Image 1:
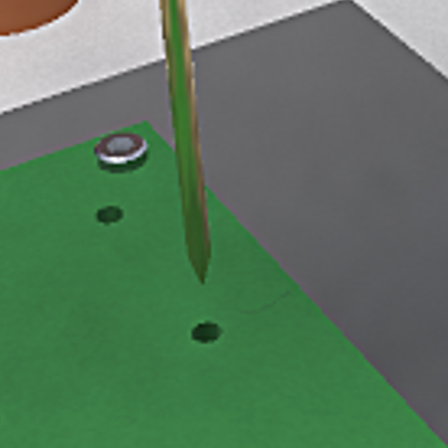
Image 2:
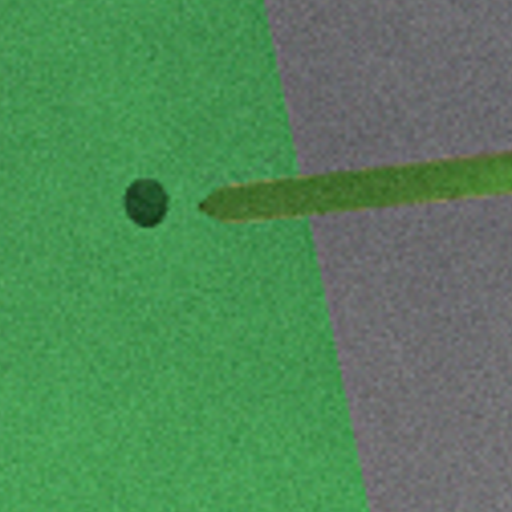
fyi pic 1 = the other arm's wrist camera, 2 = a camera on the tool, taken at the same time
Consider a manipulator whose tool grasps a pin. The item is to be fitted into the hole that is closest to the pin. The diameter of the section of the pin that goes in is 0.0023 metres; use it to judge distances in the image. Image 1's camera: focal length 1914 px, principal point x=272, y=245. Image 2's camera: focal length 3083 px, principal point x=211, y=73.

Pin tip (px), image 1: x=202, y=282
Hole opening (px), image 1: x=206, y=332
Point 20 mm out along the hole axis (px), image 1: x=186, y=163
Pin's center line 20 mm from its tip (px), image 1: x=183, y=106
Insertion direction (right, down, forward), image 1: [0.07, 0.80, 0.59]
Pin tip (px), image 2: x=198, y=207
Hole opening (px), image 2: x=146, y=202
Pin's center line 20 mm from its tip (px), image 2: x=378, y=187
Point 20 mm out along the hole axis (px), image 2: x=311, y=178
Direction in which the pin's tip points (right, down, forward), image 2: [-0.49, 0.09, 0.87]
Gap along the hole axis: 7 mm
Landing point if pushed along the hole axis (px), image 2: x=147, y=214
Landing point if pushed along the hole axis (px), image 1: x=208, y=337
